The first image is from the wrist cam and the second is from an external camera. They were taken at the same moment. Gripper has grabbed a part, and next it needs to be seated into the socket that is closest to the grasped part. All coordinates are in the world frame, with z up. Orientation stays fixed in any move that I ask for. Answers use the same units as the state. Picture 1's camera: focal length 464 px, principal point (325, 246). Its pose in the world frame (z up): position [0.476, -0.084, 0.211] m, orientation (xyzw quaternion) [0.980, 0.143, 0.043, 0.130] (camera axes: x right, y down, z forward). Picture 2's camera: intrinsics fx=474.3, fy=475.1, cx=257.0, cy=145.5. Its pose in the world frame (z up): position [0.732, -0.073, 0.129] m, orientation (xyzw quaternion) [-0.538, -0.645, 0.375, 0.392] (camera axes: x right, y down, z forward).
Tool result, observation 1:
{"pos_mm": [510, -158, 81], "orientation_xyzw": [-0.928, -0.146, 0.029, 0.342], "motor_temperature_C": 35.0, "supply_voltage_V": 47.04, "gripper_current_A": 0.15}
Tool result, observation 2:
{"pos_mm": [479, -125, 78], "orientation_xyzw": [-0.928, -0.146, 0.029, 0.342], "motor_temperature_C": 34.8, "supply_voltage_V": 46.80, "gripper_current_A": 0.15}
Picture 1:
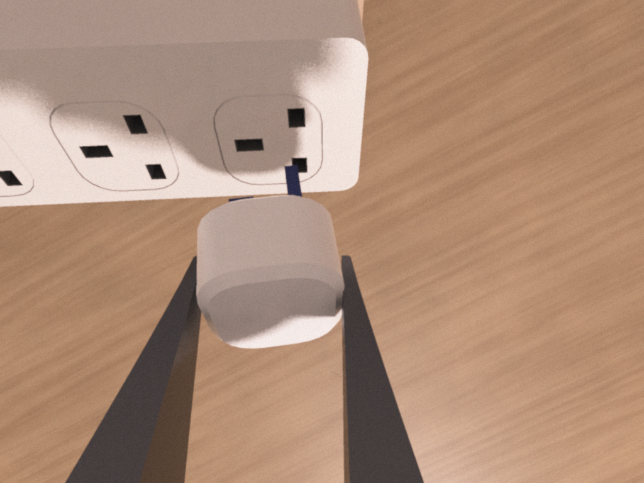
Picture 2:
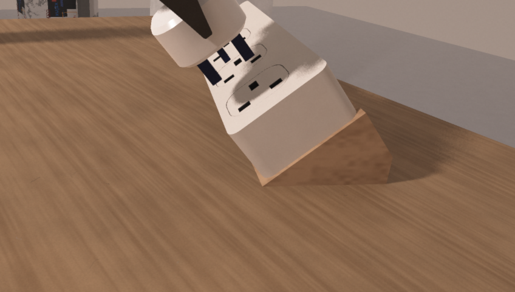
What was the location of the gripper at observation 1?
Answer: [510, -158, 81]
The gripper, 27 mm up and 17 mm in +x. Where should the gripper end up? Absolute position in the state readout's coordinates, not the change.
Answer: [496, -125, 105]
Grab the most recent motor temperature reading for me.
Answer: 34.8 C
